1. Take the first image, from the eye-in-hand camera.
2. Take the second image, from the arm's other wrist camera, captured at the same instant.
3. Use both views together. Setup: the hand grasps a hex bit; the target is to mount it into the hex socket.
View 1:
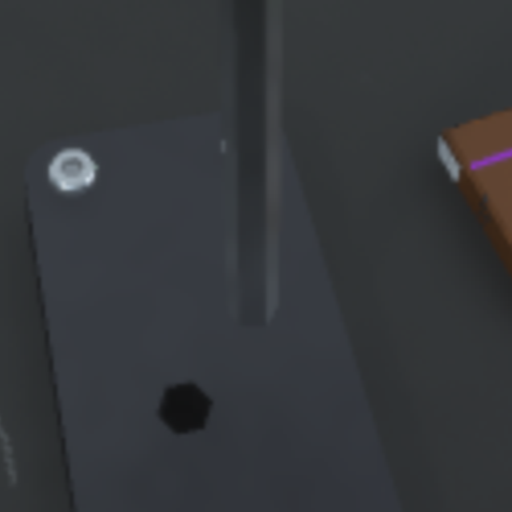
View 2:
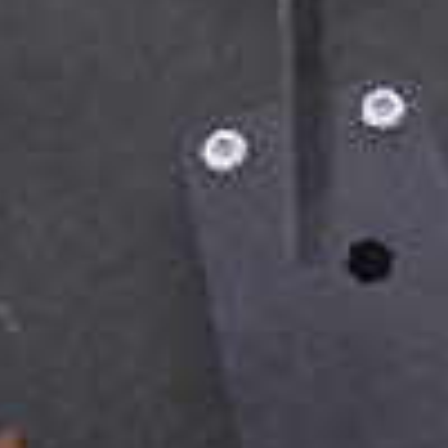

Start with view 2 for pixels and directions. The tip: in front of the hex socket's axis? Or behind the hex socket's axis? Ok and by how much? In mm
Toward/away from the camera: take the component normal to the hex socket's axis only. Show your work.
View 2: tip at x=308, y=247, hex socket at x=369, y=260
View 1: tip at x=252, y=306, hex socket at x=184, y=407
Let g be the gap along the axis, d the offset away from view 2's camera, and s the offset to the right in view 2
s ≈ -6.7 mm
In view 2 it looks 1.9 mm out along the axis: 0.47 g + 0.88 d + 0.04 s = 1.9
In view 1 it looks 9.7 mm out along the axis: 0.46 g - 0.88 d - 0.11 s = 9.7
Solving: g = 12.0 mm, d = -3.9 mm
Answer: In front, 3.9 mm

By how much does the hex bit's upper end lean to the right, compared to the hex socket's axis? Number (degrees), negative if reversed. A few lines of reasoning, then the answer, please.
Tip at x=308, y=247
30 mm back along its center line: x=307, y=85
If it were straight, that would be at x=287, y=89
The difference has a component of 20.6 px to the right
At about 10.31 px/mm, that's 20.6 / 10.31 = 2.0 mm
Its upper end leans asin(2.0 / 30) = 4° that way, so its tip points to the left
Answer: 4

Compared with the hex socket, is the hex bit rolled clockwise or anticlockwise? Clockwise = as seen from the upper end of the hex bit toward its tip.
Clockwise
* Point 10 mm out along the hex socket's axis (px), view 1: x=188, y=357
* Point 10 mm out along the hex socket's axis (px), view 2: x=365, y=216
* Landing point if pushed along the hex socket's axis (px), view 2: x=315, y=300
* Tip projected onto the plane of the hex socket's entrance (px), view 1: x=245, y=368
